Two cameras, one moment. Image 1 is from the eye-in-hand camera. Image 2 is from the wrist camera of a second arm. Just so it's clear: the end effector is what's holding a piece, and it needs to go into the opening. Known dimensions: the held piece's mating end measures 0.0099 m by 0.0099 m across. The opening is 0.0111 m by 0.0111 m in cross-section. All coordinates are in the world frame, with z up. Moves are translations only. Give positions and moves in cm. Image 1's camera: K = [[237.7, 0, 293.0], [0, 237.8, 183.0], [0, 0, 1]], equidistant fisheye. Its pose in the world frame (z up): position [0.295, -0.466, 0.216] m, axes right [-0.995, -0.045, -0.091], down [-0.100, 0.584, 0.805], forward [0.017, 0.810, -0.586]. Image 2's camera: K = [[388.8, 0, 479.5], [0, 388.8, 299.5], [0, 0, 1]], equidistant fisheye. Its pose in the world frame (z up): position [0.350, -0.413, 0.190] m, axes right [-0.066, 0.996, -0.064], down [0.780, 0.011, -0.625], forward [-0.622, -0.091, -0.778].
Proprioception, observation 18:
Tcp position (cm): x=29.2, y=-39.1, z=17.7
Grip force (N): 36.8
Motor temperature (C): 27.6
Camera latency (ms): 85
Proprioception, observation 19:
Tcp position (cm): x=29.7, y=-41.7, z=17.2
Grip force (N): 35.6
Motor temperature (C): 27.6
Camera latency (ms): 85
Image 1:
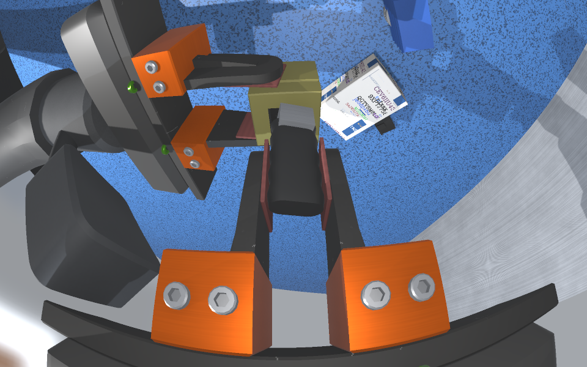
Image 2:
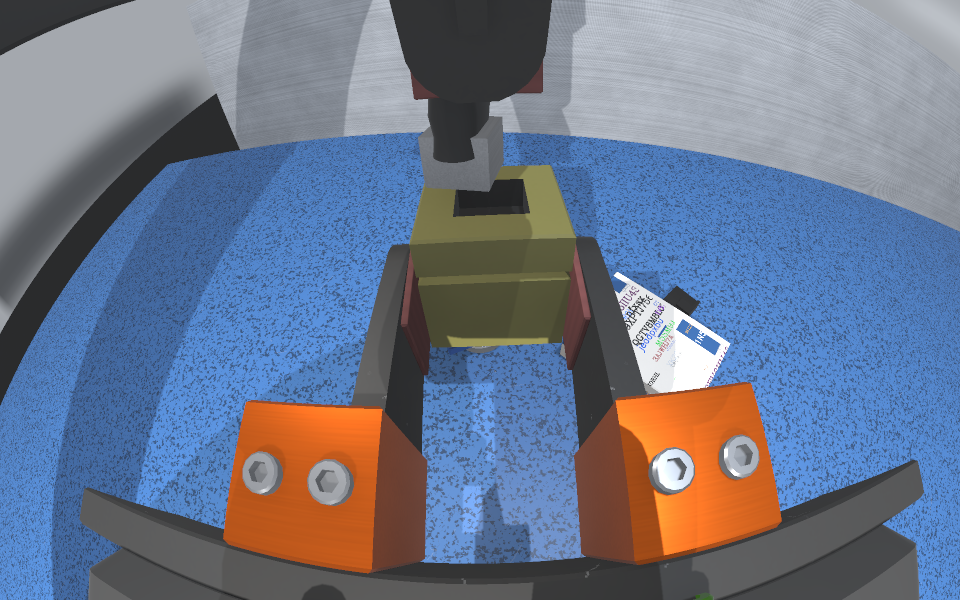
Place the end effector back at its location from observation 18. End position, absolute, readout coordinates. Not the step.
x=29.2, y=-39.1, z=17.7

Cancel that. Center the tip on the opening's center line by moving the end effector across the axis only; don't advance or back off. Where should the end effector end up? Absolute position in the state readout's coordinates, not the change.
x=29.9, y=-41.3, z=17.2
